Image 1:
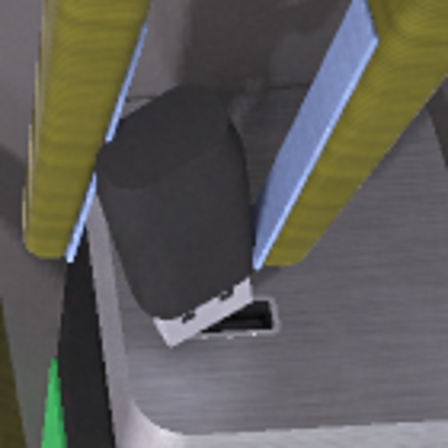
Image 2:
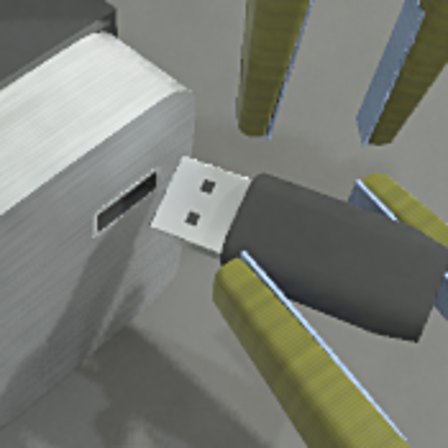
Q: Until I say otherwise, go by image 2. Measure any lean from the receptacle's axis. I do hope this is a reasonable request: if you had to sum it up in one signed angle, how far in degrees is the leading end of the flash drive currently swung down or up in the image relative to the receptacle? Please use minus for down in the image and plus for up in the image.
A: -19°
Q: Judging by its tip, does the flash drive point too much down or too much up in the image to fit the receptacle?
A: down
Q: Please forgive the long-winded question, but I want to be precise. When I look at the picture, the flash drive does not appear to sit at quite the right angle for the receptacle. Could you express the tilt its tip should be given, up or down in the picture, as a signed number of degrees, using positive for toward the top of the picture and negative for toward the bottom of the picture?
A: +19°
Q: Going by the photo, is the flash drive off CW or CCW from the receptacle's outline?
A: It's off 21° CCW.
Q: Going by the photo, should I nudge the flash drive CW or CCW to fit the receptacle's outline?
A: Nudge it 21° CW.
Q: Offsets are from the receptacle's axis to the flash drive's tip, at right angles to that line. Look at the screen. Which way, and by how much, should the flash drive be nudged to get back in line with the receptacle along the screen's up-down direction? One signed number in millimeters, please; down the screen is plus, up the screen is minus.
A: +5 mm
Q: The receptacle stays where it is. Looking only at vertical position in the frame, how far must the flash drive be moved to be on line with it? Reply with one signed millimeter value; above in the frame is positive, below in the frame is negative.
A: -5 mm
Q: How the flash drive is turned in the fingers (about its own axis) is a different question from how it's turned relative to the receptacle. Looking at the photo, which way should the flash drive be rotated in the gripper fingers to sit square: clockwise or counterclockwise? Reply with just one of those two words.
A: clockwise
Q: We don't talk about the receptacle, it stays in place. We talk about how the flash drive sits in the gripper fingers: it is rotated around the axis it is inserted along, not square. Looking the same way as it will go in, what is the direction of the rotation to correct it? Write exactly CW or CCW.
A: CW
